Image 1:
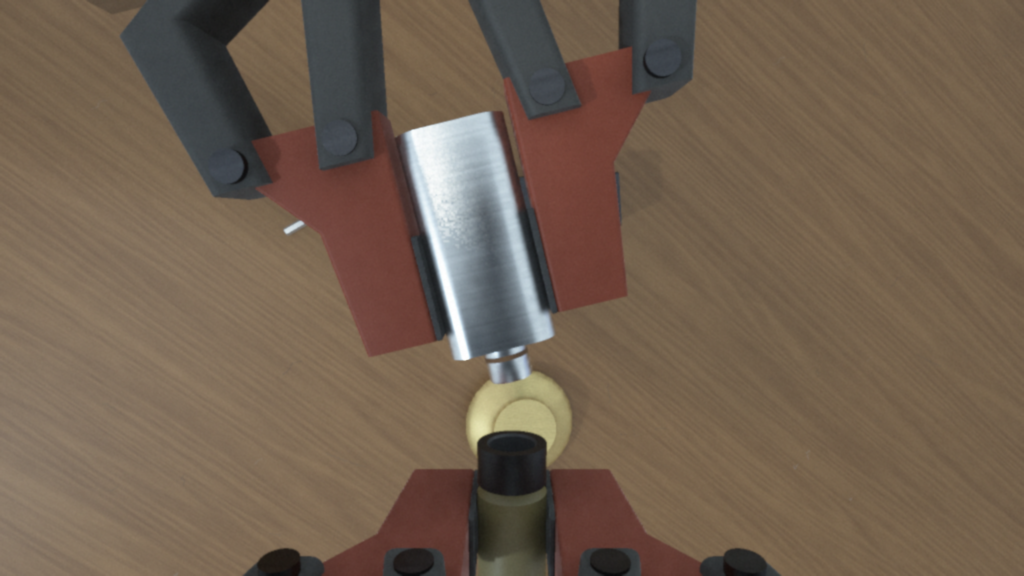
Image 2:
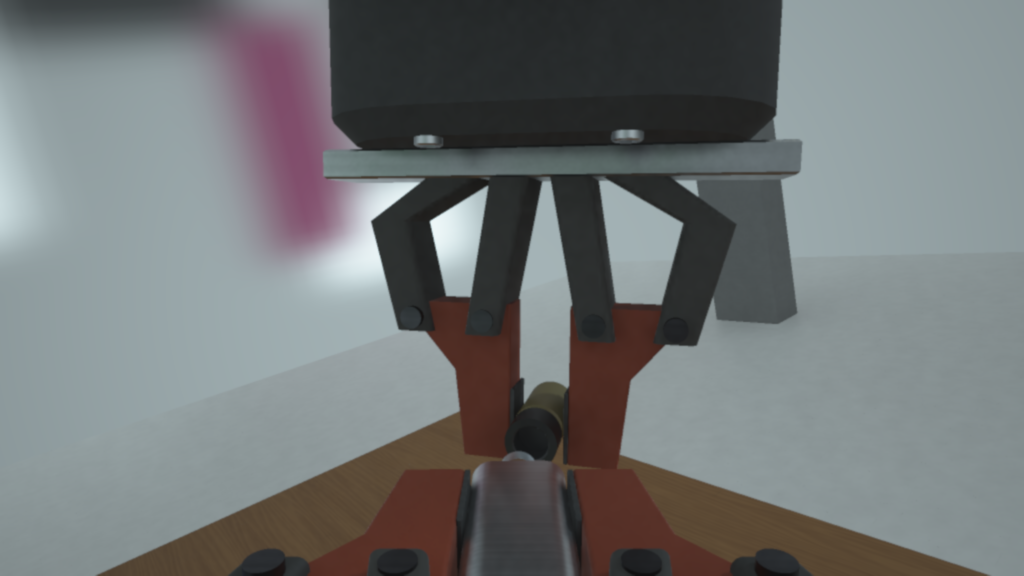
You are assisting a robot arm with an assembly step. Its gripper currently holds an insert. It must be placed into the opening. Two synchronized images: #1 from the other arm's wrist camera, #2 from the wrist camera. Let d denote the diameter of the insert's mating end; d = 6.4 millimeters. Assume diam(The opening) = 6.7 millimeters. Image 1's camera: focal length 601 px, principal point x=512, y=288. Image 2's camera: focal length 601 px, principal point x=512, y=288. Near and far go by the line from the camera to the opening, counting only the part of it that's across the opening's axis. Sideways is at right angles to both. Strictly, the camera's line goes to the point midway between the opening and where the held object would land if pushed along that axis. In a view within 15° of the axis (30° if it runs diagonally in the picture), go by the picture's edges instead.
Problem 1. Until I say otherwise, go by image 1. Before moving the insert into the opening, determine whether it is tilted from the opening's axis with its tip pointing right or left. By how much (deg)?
right, 14 degrees

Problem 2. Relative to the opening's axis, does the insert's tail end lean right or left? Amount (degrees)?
left, 14 degrees

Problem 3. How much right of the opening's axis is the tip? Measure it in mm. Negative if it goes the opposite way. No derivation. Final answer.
0
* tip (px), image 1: x=512, y=376
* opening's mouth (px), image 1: x=512, y=442
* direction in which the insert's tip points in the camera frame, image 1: [0.24, 0.97, 0.11]
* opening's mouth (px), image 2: x=530, y=444
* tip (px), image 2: x=518, y=467
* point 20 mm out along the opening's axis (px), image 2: x=503, y=496
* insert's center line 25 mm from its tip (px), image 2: x=519, y=554
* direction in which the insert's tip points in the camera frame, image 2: [0.00, -0.17, 0.99]
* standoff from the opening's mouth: 10 mm
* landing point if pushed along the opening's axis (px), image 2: x=530, y=444
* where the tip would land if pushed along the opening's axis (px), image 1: x=512, y=442

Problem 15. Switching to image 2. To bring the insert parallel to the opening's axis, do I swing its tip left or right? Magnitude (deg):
right, 12 degrees

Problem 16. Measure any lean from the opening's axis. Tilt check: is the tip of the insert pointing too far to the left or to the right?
left
